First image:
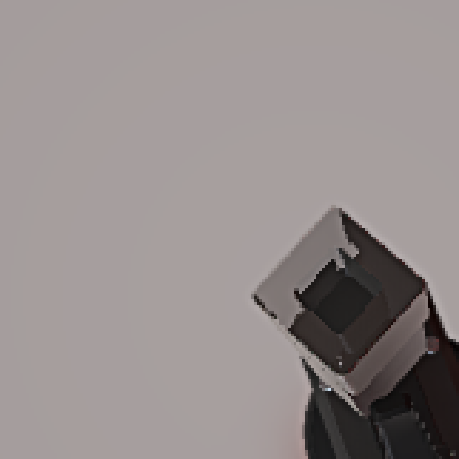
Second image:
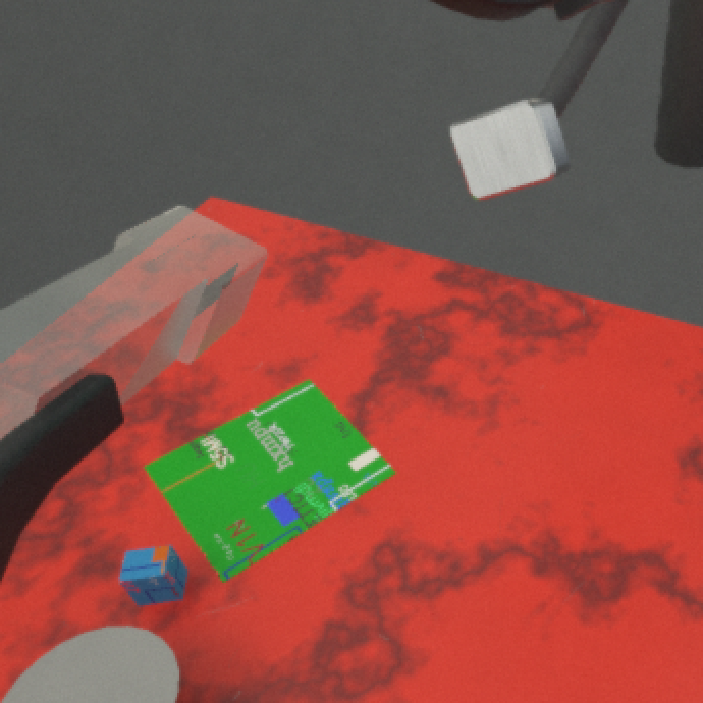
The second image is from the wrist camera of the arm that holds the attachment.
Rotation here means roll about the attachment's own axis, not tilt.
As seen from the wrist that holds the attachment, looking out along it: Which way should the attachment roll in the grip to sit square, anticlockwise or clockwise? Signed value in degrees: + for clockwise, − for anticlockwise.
-27.8
